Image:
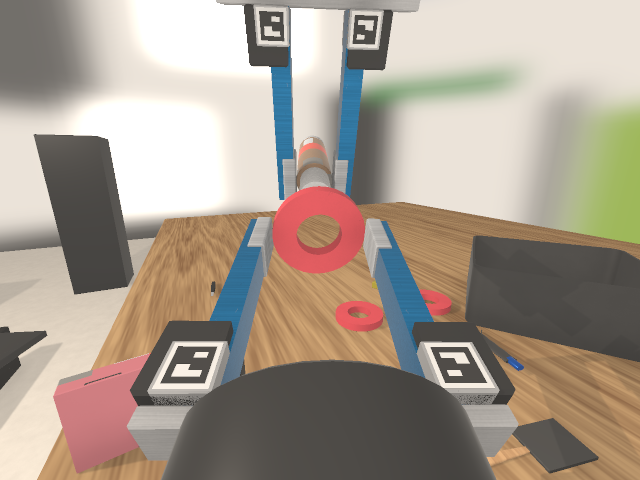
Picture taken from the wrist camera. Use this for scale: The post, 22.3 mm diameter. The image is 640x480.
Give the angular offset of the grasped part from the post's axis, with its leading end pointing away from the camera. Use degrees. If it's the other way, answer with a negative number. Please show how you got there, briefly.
Leading end at (318, 229)
10 mm back along its center line: (319, 236)
If it were straight, that would be at (318, 236)
The difference has a component of 0.3 px nearer to the camera
At about 1.38 px/mm, that's 0.3 / 1.38 = 0.2 mm
Its rear end leans asin(0.2 / 10) = 1° that way, so its leading end points further from the camera
=> 1
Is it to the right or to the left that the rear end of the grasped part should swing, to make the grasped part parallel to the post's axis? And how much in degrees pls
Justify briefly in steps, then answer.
Leading end at (318, 229)
10 mm back along its center line: (319, 236)
If it were straight, that would be at (318, 236)
The difference has a component of 0.9 px to the right
At about 1.59 px/mm, that's 0.9 / 1.59 = 0.6 mm
Its rear end leans asin(0.6 / 10) = 3° that way, so its leading end points to the left
=> left, 3°
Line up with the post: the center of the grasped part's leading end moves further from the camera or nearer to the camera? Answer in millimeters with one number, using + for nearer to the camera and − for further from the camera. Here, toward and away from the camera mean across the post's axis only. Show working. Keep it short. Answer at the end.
Leading end at (318, 229), post at (315, 197)
Gap along the axis ≈ 13.7 mm
Pushed straight on, it lands at (317, 219)
Its miss has a component of 22.3 px further from the camera
Scale that way ≈ 1.33 px/mm
Offset = 22.3 / 1.33 = 16.8 mm
=> 16.8
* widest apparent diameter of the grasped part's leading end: 89 px
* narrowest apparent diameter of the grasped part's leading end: 79 px
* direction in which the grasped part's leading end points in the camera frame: [-0.10, -0.48, 0.87]
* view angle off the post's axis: 22°
